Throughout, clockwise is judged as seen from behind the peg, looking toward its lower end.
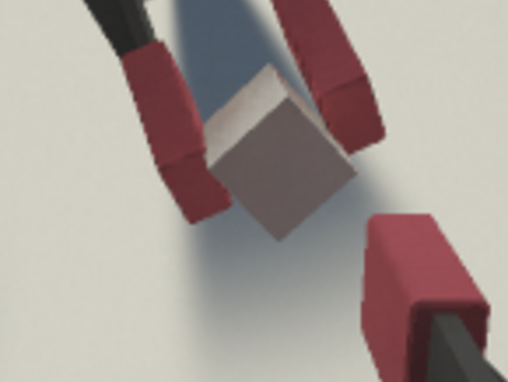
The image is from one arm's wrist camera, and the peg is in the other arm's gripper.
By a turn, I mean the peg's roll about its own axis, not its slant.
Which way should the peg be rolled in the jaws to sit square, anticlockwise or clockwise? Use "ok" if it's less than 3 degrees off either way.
Anticlockwise
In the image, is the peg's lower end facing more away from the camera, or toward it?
Toward
